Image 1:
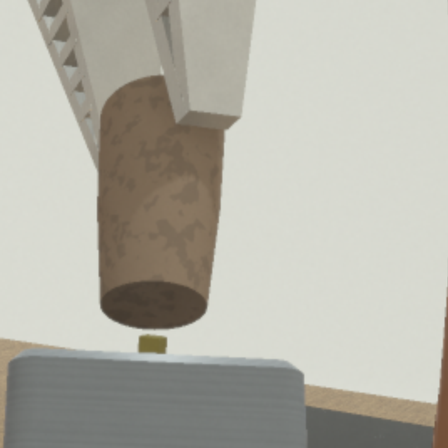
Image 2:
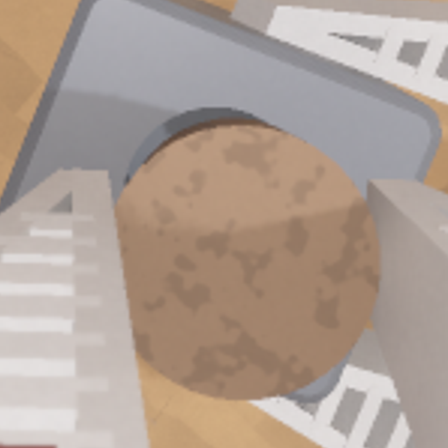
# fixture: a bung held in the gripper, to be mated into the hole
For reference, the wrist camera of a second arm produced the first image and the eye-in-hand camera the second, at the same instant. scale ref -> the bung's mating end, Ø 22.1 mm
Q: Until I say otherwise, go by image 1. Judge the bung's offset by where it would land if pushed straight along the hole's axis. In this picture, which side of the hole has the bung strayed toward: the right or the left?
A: It has strayed toward the right.
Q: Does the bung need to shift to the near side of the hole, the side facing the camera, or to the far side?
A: near
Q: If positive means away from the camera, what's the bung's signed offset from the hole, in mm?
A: +1.1 mm
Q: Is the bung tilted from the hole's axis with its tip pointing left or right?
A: left
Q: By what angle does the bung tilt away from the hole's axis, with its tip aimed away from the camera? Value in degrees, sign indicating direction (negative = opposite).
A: -4.6
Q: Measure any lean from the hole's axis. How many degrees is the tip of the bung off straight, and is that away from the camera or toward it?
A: 4.6°, toward the camera
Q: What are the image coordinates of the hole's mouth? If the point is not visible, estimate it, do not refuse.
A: [137, 396]
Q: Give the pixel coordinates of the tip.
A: [153, 307]
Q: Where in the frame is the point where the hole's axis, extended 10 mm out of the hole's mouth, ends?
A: [138, 339]
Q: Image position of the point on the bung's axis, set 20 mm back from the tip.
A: [158, 206]
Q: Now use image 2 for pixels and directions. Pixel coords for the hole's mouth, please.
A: [215, 197]
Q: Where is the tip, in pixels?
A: [227, 203]
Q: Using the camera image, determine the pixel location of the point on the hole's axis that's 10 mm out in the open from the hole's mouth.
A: [221, 214]
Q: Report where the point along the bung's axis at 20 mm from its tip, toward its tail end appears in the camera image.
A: [233, 230]
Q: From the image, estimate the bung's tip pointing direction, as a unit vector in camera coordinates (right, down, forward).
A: [0.06, 0.00, 1.00]
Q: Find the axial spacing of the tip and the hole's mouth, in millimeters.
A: 16.3
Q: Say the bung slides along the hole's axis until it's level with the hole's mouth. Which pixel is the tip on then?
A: [217, 177]
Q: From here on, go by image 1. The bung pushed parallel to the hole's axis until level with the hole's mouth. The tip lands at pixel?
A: [152, 398]
